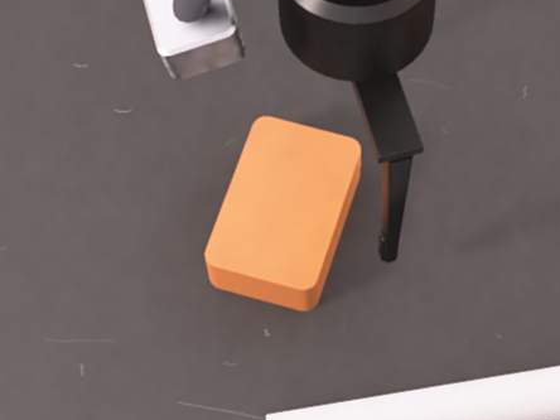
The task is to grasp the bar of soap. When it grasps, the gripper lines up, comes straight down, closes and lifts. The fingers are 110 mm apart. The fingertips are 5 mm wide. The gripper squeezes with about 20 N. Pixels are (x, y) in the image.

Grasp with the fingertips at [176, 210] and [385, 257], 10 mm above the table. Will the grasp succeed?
Yes
